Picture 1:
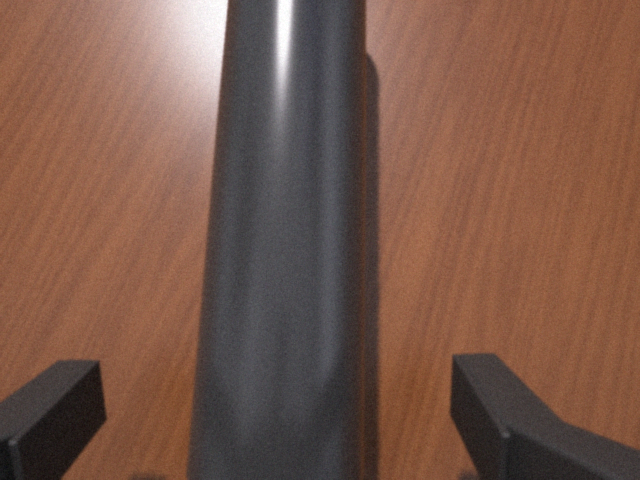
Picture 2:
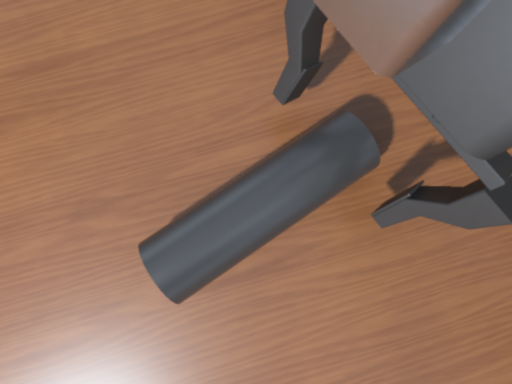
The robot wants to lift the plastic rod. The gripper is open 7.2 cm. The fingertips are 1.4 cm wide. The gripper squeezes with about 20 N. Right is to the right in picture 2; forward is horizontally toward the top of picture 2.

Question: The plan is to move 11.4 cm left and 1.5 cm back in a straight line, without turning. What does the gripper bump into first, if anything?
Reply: The plastic rod
